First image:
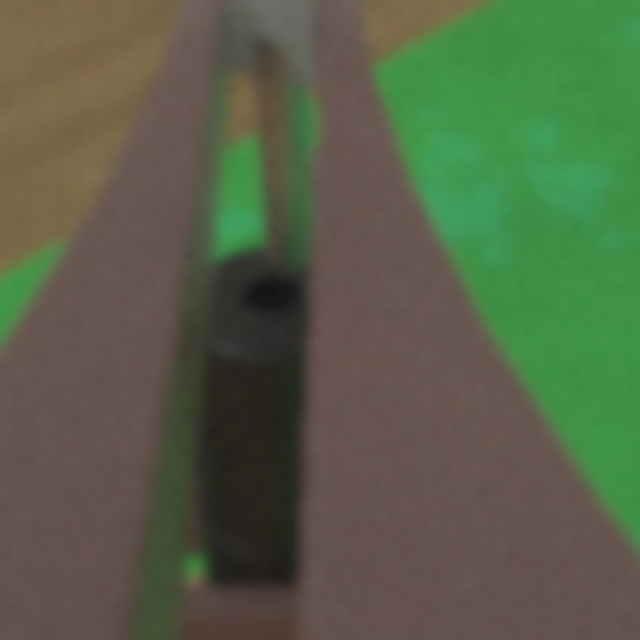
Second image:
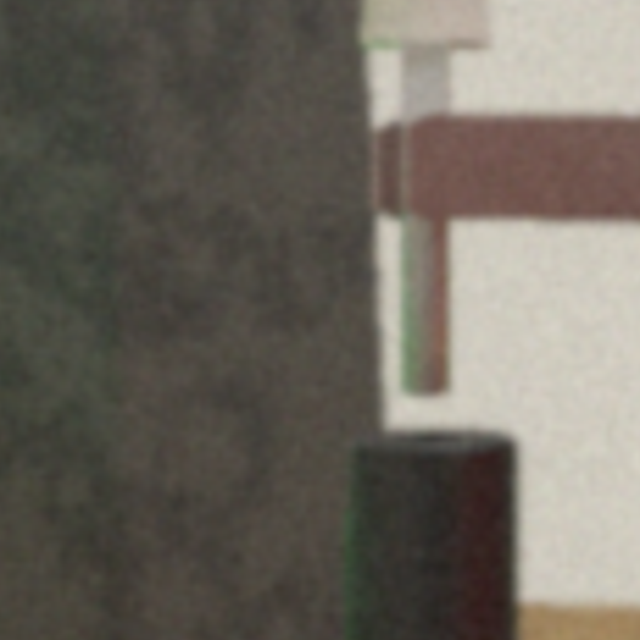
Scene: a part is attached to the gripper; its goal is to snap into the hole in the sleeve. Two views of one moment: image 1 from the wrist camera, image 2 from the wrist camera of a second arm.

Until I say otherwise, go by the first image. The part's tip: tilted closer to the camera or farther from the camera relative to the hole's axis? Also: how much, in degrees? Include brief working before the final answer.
Tip at (292, 253)
10 mm back along its center line: (283, 125)
If it were straight, that would be at (283, 125)
The difference has a component of 0.0 px farther from the camera
At about 7.75 px/mm, that's 0.0 / 7.75 = 0.0 mm
Its rear end leans asin(0.0 / 10) = 0° that way
Answer: 0°
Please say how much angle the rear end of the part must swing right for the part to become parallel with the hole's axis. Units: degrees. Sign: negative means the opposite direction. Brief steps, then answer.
Tip at (292, 253)
10 mm back along its center line: (283, 125)
If it were straight, that would be at (283, 125)
The difference has a component of 0.5 px right
At about 14.03 px/mm, that's 0.5 / 14.03 = 0.0 mm
Its rear end leans asin(0.0 / 10) = 0° that way
Answer: 0
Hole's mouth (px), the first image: (271, 294)
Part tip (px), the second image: (426, 393)
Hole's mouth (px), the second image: (433, 436)
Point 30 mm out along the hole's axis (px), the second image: (435, 46)
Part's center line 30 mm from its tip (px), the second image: (427, 9)
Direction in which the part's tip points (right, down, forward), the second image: [0.00, 1.00, -0.09]
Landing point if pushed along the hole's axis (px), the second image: (425, 434)
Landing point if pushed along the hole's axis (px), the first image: (294, 292)
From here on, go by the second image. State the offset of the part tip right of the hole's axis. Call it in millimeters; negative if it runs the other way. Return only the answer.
-0.6
